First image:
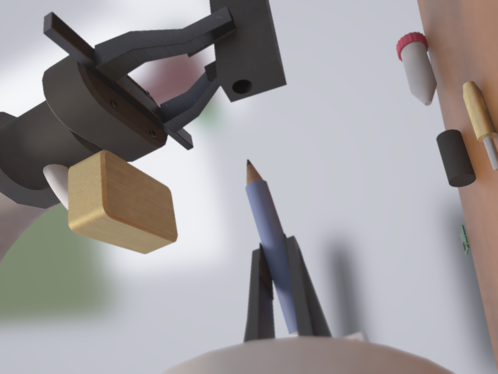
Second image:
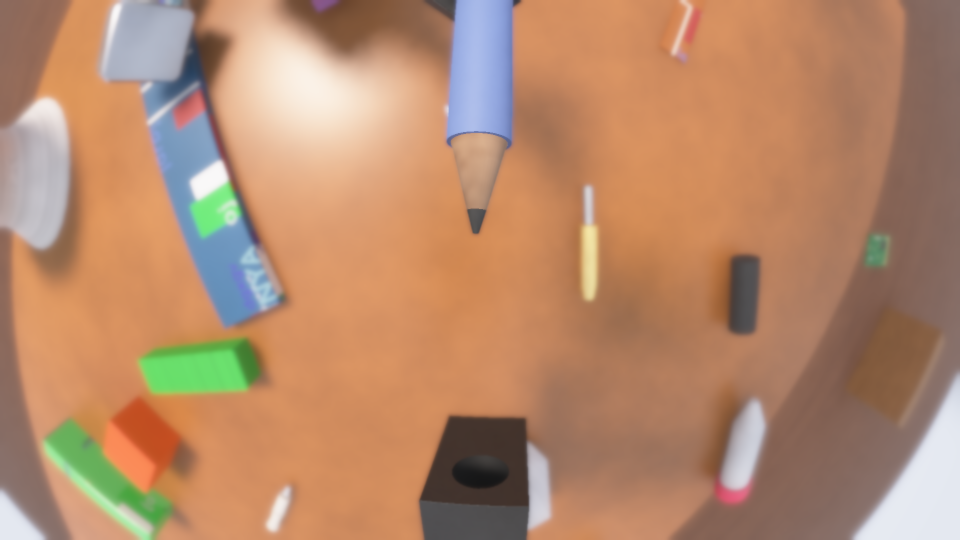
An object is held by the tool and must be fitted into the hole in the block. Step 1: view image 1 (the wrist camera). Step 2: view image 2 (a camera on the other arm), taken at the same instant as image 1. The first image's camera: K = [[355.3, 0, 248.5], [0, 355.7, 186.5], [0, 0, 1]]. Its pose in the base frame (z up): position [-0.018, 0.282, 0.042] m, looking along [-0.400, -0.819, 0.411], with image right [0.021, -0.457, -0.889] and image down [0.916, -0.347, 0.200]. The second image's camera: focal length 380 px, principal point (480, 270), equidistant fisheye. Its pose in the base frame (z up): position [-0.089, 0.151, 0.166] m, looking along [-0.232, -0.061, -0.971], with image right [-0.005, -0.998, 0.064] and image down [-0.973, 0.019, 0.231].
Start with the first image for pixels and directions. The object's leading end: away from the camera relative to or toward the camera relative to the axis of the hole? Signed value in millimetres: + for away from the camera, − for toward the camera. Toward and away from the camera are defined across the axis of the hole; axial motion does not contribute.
0.6

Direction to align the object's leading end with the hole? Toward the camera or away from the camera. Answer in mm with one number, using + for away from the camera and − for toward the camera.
-0.6

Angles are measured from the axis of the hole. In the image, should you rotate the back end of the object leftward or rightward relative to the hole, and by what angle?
Leftward, 9°

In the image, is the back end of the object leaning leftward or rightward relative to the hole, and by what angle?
Rightward, 9°

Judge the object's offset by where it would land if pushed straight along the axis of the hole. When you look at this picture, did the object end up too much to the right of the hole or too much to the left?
left

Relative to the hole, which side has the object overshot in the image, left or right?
Left

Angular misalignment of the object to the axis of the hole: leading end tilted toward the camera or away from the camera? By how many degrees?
0°

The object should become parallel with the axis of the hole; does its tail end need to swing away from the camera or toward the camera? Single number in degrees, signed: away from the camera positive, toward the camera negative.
0
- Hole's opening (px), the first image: (242, 86)
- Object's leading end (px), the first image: (247, 159)
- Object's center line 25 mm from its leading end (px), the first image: (262, 206)
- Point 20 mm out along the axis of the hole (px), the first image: (246, 117)
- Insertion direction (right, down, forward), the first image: [-0.12, -0.89, 0.44]
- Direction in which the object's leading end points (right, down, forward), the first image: [-0.26, -0.86, 0.44]
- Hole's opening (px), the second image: (480, 471)
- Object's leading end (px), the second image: (475, 233)
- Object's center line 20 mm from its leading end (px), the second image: (480, 112)
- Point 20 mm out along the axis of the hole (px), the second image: (479, 377)
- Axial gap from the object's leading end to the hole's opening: 44.2 mm
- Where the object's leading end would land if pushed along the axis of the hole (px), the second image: (479, 478)
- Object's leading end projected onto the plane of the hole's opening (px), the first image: (238, 88)

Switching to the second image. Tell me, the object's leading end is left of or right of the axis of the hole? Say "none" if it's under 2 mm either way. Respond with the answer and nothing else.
none

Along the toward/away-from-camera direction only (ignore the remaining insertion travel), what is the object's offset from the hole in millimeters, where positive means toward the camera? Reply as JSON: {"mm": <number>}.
{"mm": 2.3}

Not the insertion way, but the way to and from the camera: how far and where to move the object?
2.3 mm farther from the camera
